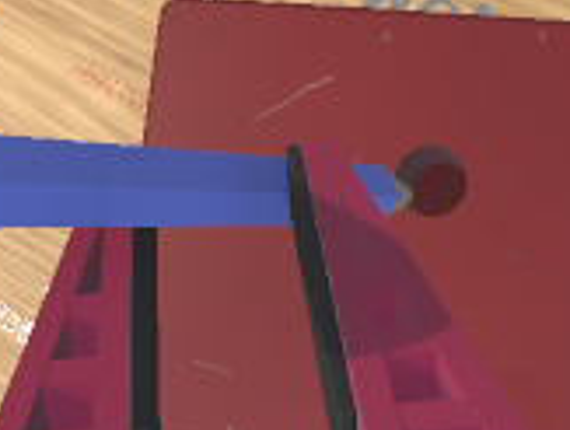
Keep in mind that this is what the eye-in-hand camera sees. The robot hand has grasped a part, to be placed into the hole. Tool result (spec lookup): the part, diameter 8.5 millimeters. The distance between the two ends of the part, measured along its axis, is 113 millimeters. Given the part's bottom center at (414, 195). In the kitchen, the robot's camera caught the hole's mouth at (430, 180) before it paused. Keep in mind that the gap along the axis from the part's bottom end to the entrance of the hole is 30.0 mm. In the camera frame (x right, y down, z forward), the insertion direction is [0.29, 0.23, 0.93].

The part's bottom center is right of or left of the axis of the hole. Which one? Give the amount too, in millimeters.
0.3 mm left
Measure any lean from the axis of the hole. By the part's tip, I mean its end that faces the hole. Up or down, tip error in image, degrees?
Up 2°
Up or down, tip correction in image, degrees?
Down 2°
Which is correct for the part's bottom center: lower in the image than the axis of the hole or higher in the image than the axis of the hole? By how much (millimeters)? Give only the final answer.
4.3 mm lower
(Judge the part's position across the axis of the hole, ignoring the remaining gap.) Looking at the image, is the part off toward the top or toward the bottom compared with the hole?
It's off toward the bottom of the image.
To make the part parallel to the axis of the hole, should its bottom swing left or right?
Left
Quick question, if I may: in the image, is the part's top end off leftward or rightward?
It is off 20° leftward.
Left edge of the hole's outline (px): (394, 181)
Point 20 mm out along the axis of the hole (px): (420, 170)
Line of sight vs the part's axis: 25°
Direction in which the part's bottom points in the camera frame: [0.60, 0.15, 0.78]
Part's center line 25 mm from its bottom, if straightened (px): (396, 181)
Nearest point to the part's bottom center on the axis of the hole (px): (415, 163)
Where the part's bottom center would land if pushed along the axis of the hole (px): (430, 207)
